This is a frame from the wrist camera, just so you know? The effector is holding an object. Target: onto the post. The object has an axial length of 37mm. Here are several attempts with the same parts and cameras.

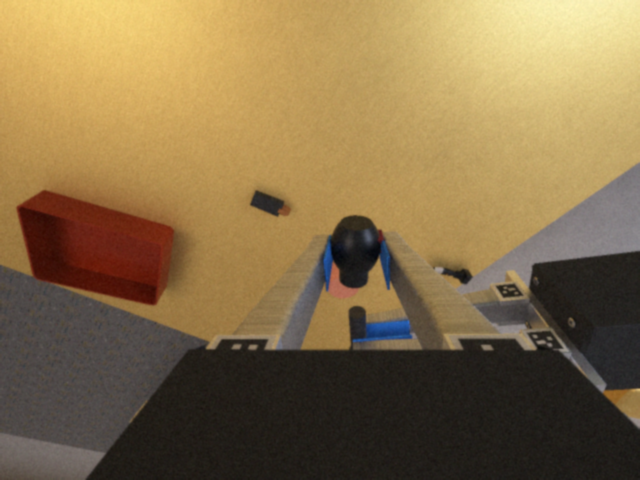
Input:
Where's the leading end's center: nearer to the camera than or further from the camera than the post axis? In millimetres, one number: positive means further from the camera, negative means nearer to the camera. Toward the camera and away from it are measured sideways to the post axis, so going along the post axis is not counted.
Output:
-3
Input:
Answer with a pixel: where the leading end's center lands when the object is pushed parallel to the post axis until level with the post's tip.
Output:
(355, 315)
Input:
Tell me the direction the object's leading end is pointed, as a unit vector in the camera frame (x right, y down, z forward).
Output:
[0.02, 0.85, 0.52]

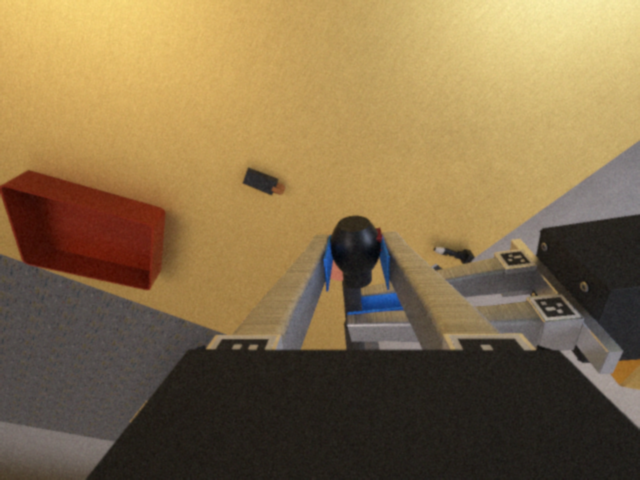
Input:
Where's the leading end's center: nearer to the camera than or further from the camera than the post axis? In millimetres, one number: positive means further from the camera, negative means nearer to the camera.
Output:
-2
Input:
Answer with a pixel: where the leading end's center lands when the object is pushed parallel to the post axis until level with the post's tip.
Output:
(357, 284)
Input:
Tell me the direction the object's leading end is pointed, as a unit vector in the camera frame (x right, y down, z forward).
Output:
[0.12, 0.84, 0.53]
